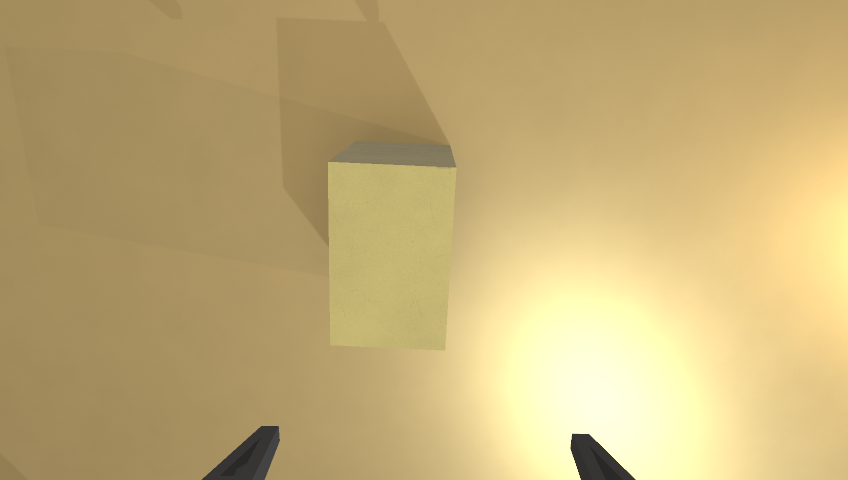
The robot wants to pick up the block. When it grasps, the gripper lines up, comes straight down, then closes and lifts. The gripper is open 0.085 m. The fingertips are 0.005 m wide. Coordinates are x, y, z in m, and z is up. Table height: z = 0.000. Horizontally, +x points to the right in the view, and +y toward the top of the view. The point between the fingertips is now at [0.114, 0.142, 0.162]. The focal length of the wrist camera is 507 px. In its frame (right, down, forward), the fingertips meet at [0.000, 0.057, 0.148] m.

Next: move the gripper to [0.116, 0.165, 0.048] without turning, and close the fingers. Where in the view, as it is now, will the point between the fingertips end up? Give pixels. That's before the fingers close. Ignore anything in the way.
[433, 243]

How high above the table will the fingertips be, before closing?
0.048 m

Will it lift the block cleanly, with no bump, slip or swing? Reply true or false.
false

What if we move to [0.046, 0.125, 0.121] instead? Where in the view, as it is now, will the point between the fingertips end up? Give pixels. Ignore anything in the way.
[247, 400]

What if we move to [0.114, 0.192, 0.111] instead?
[426, 225]
